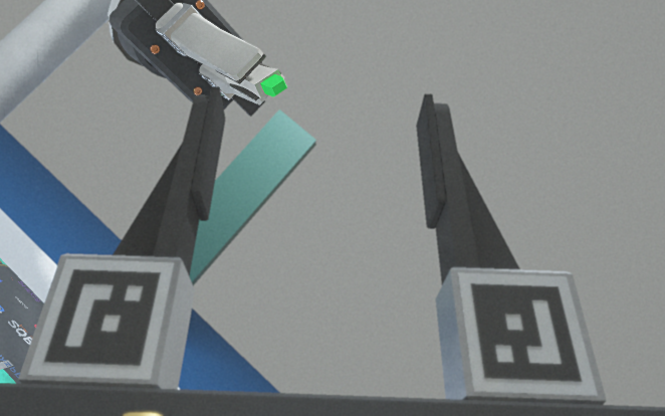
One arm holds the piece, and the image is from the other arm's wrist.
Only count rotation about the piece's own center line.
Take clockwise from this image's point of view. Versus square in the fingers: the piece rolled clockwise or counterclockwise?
clockwise
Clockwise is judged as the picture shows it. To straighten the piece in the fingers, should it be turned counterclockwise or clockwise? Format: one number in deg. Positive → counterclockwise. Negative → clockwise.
+16
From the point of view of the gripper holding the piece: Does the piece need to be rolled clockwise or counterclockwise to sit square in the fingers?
clockwise
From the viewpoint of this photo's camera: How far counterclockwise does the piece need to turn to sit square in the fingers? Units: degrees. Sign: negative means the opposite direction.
+16
